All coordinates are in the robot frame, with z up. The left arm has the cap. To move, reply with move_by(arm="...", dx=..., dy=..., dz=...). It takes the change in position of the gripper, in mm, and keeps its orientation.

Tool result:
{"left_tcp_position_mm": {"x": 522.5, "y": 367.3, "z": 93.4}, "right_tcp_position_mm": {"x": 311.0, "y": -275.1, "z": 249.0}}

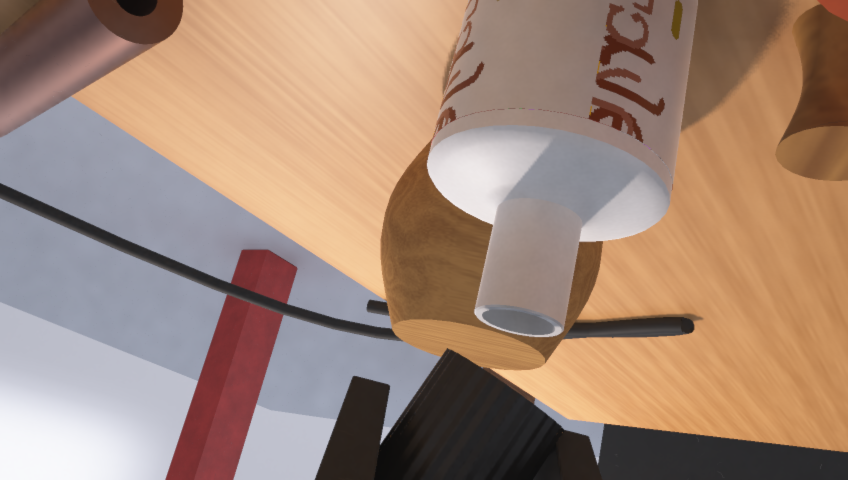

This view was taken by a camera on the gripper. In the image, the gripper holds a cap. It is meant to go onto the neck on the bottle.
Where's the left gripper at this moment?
{"x": 522.5, "y": 367.3, "z": 93.4}
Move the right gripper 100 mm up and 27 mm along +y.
move_by(arm="right", dx=0.0, dy=27.0, dz=100.0)
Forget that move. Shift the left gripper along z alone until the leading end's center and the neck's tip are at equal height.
move_by(arm="left", dx=0.0, dy=0.0, dz=-11.6)
